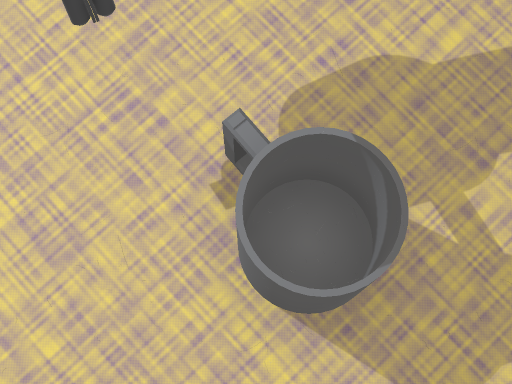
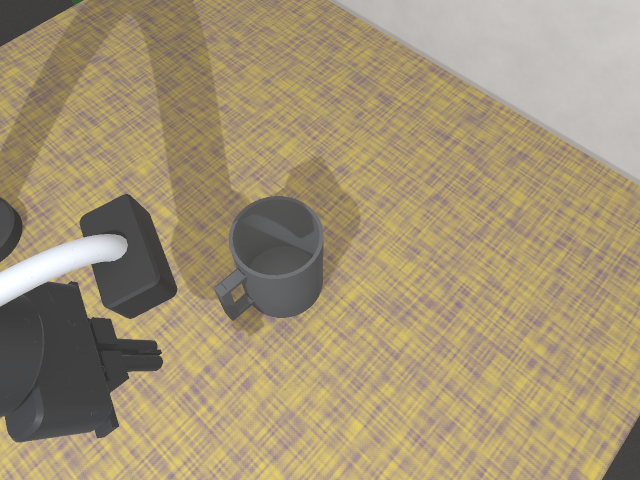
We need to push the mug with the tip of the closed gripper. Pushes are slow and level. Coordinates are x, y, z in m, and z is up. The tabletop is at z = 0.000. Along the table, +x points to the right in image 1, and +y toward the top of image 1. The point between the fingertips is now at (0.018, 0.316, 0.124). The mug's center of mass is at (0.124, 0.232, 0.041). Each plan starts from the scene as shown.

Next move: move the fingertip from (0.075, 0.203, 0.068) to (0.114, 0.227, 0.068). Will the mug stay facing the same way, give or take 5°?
Yes.

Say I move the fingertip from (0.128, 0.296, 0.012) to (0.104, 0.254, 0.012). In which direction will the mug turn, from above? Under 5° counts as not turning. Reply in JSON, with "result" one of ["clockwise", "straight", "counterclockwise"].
{"result": "counterclockwise"}

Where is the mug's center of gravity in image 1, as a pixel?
(305, 222)
